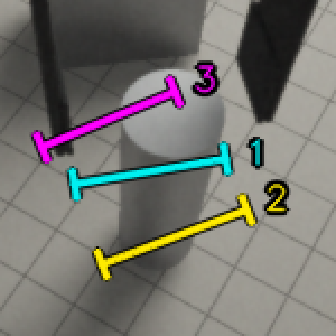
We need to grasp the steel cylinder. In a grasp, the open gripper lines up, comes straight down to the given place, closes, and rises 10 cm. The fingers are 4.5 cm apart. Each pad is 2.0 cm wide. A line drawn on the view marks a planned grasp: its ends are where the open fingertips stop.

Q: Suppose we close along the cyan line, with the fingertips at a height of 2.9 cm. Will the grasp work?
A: Yes
